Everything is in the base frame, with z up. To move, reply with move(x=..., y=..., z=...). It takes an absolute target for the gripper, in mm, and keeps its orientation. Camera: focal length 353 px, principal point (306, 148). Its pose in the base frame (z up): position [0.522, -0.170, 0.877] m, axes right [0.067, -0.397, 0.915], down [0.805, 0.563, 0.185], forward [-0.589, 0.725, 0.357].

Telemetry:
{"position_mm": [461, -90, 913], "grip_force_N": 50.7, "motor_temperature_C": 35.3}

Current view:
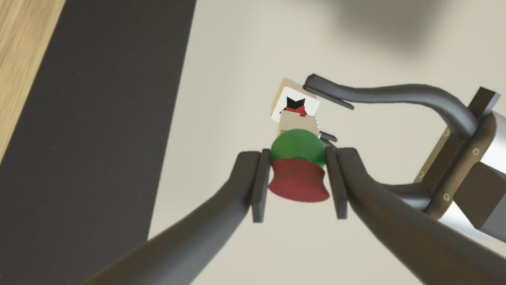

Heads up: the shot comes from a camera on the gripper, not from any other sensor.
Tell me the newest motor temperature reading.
35.3 C

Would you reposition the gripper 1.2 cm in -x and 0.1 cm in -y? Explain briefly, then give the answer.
Now at [461, -90, 913]
Move by [-12, -1, 0]
x: 461 - 12 = 449
y: -90 - 1 = -91
z: 913 + 0 = 913
Answer: move(x=449, y=-91, z=913)

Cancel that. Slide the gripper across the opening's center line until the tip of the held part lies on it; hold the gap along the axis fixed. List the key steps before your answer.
Now at [461, -90, 913]
Move by [2, 3, 2]
x: 461 + 2 = 463
y: -90 + 3 = -87
z: 913 + 2 = 915
Answer: move(x=463, y=-87, z=915)
